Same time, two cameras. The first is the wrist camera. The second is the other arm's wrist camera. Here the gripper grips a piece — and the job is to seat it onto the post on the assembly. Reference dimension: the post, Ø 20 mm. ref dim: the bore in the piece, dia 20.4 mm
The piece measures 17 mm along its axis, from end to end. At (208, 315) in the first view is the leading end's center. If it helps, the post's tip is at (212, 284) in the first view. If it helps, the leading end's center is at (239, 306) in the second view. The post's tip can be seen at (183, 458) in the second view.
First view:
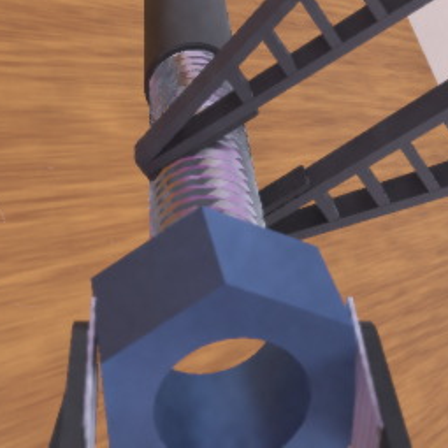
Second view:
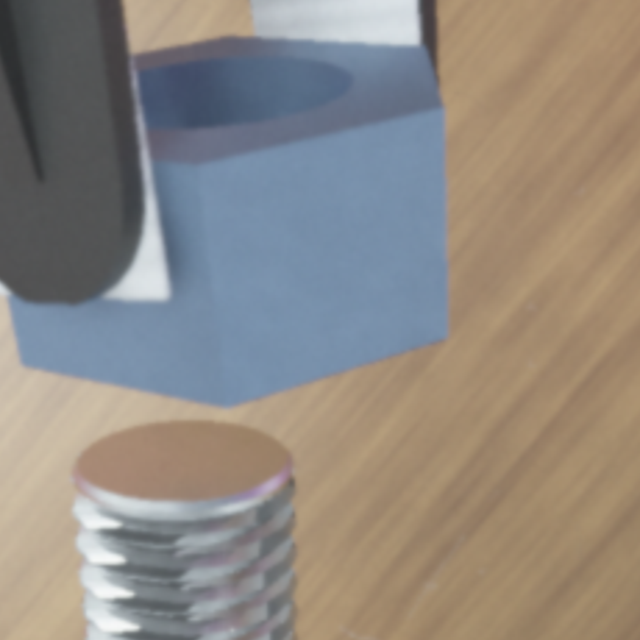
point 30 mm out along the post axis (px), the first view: (226, 433)
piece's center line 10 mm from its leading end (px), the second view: (226, 184)
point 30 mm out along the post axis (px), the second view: (164, 94)
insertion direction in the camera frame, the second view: [0.00, 0.89, 0.46]
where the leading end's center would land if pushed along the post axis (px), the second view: (244, 466)
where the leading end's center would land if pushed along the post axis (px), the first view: (202, 255)
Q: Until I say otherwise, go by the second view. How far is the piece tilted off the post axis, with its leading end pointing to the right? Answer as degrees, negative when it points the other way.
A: +4
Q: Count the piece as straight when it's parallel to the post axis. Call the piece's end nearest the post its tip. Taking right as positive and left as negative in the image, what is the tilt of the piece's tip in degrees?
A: 4°
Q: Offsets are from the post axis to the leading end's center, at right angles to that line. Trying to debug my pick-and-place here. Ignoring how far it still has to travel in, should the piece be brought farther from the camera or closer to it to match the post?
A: Farther
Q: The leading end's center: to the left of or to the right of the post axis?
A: right
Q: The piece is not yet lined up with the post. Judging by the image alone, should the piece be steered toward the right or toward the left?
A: Toward the left
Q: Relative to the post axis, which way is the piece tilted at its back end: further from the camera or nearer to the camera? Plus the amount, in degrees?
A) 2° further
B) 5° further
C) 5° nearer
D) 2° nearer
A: C
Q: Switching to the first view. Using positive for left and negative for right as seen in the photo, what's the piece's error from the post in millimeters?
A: +1.0 mm
